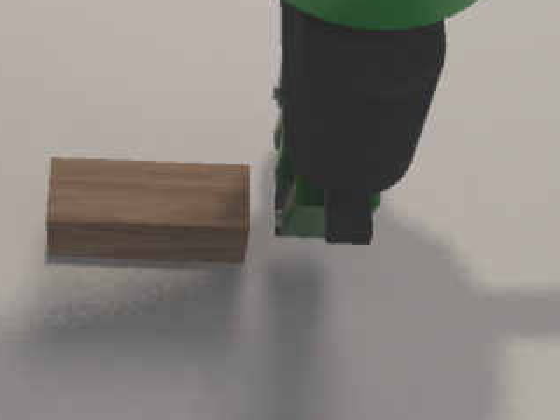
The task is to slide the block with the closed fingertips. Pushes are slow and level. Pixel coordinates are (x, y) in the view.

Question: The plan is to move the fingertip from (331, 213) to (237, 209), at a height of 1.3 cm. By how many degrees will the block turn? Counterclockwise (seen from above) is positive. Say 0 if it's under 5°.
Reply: 0

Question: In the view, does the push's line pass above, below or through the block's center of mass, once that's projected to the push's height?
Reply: Through it

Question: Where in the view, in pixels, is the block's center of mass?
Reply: (148, 210)

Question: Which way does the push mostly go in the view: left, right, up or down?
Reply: left
